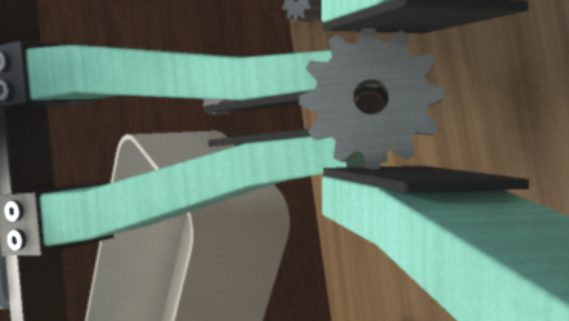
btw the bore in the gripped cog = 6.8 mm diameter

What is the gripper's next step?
Move the gripped cog 1 mm to the left and 1 mm toward the bottom of the picture. Then slide it straight on.
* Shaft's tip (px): (369, 106)
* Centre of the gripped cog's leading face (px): (372, 100)
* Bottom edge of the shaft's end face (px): (369, 119)
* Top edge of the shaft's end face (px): (369, 92)
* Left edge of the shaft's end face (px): (355, 106)
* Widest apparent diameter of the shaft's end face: 27 px
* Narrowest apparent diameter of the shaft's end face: 27 px
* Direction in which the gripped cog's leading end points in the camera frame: [0.19, 0.05, 0.98]
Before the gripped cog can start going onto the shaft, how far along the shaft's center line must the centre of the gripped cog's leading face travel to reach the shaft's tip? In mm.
Can't tell exactly when looking along the axis: about 0 to 7 mm. A look from the side would settle it.
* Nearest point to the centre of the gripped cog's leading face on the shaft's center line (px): (369, 106)
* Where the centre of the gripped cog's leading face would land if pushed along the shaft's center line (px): (372, 100)
